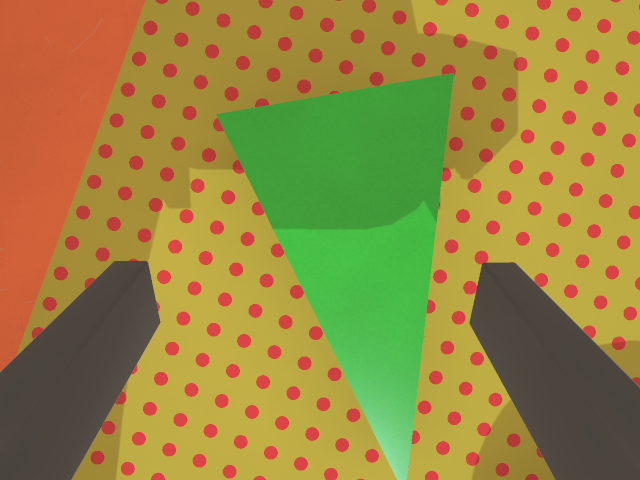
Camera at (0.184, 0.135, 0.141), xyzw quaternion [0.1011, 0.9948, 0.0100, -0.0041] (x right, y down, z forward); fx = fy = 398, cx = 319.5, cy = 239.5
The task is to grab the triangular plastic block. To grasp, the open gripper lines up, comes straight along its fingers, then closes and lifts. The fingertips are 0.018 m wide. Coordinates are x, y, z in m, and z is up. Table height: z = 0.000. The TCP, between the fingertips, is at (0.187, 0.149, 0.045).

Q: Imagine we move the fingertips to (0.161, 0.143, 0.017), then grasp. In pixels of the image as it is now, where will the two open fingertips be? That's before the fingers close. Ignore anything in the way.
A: (267, 244) and (516, 246)

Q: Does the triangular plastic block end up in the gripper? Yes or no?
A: Yes

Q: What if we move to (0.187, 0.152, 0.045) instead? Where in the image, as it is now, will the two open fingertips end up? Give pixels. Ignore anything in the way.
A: (156, 303) and (477, 304)

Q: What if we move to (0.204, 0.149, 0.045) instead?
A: (83, 308) and (407, 309)

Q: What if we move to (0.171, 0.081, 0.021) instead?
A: (190, 47) and (449, 50)

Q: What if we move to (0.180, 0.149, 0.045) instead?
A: (182, 288) and (502, 289)

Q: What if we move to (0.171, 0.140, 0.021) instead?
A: (231, 239) and (489, 240)
